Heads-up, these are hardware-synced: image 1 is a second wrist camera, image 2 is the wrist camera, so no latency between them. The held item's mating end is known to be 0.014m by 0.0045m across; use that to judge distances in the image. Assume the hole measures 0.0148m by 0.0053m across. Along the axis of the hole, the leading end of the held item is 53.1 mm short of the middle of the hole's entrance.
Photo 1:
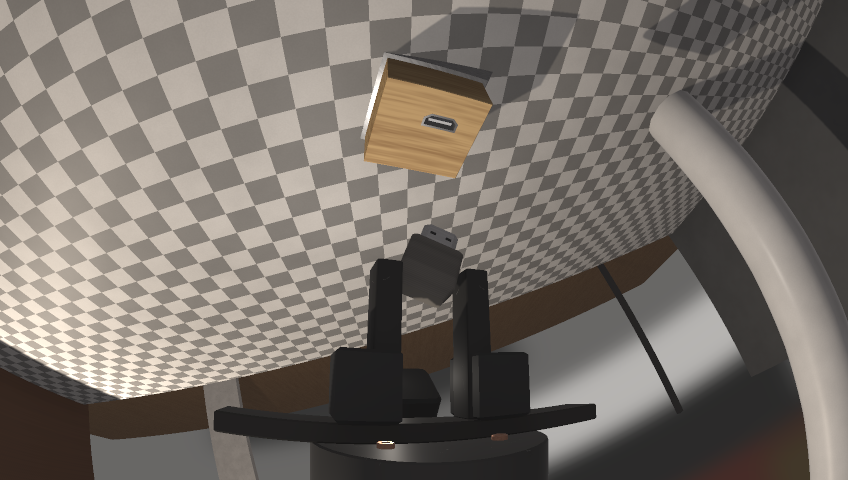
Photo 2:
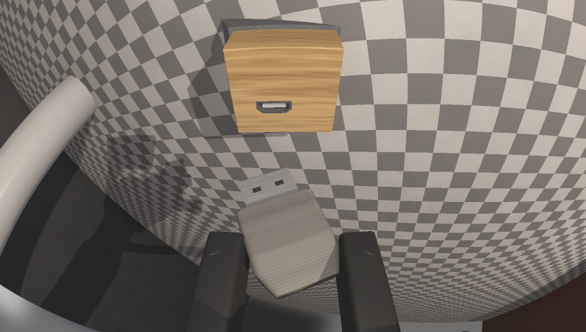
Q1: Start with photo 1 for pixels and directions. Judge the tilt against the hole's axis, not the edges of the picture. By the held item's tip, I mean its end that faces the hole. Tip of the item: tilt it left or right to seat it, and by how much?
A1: Left by 18°
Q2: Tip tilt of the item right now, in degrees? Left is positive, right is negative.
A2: -18°
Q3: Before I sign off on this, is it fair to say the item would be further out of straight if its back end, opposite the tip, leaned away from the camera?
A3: No
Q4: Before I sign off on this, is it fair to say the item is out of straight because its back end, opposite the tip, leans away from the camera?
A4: No
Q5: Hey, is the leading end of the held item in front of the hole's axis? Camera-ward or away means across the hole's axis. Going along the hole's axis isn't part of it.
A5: No
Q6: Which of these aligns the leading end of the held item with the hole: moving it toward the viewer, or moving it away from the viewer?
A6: Toward
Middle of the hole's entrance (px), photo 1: x=440, y=122
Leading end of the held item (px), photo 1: x=441, y=232
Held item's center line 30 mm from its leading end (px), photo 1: x=421, y=292
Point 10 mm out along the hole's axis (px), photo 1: x=443, y=134
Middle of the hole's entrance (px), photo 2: x=274, y=107
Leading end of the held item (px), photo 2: x=264, y=178
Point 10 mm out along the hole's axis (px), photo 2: x=272, y=121
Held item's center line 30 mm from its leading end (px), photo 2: x=305, y=281
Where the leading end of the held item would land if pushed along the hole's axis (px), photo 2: x=274, y=77
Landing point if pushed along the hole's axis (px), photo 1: x=427, y=149
